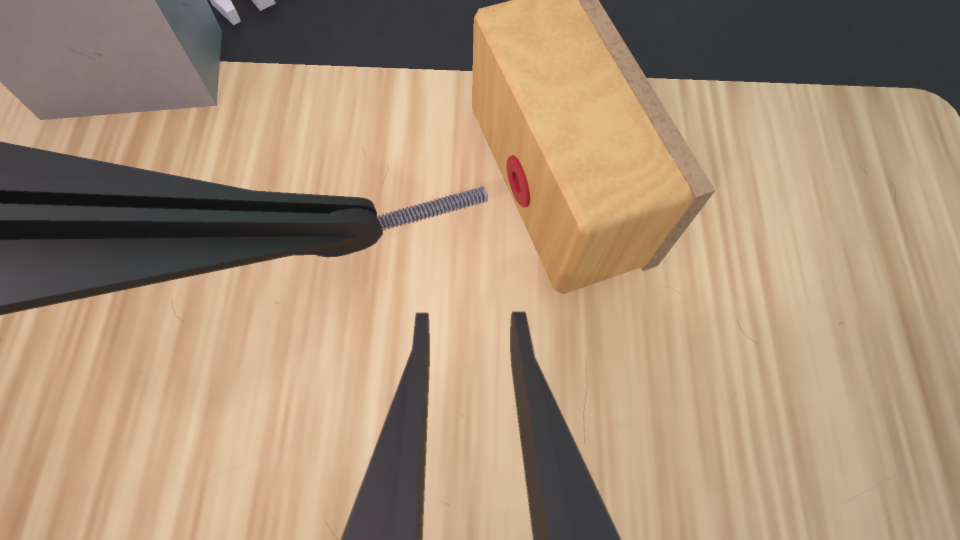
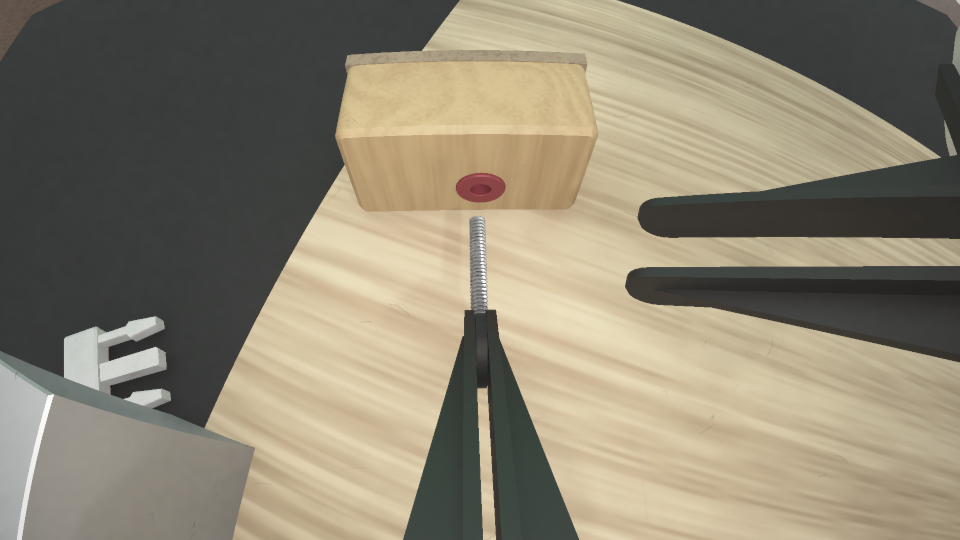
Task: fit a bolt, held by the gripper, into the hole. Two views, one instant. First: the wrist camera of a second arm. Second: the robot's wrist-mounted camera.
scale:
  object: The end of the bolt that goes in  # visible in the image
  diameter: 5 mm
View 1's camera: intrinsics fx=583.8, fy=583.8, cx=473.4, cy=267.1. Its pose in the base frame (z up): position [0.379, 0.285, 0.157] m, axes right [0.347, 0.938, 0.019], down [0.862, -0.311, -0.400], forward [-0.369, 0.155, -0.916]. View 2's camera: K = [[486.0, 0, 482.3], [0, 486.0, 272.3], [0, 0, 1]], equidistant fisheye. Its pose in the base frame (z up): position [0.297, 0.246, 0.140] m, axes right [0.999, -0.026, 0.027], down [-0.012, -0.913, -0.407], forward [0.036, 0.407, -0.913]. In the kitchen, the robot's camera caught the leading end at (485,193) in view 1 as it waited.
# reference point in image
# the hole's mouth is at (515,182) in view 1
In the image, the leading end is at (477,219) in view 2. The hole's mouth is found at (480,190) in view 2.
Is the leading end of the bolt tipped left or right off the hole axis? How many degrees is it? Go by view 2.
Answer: 0.0 deg
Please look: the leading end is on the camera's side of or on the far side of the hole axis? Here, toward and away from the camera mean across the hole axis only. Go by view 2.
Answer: Far side
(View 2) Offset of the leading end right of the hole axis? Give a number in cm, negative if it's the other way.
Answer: -0.13
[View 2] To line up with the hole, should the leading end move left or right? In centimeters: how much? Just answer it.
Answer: Right, 0.13 cm
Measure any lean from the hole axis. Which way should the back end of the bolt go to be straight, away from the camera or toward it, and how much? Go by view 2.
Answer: Away from the camera, 3.4 degrees.
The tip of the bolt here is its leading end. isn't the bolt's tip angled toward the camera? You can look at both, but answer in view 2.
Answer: no
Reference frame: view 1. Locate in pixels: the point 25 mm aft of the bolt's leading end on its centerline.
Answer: (401,217)
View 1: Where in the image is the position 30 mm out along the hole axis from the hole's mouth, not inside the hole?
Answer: (414,214)
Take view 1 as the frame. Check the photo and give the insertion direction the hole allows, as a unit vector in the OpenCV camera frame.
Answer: [0.94, -0.31, 0.16]
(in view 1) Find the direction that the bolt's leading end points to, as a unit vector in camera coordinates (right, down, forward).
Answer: [0.94, -0.28, 0.21]
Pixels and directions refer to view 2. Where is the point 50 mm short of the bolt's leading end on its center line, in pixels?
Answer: (481,382)
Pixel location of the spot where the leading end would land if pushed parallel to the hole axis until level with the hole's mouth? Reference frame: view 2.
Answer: (476,196)
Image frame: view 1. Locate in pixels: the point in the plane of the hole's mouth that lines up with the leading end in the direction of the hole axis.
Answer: (513,185)
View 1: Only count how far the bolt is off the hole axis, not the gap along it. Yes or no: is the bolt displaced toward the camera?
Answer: No
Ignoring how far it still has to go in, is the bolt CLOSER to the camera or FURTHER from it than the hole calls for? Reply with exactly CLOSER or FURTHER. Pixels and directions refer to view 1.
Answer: FURTHER
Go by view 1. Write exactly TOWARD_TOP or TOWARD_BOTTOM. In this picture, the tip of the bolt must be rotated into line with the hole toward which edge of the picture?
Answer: TOWARD_TOP
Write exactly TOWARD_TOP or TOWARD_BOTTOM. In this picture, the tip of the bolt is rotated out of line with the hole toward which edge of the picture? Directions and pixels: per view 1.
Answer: TOWARD_BOTTOM
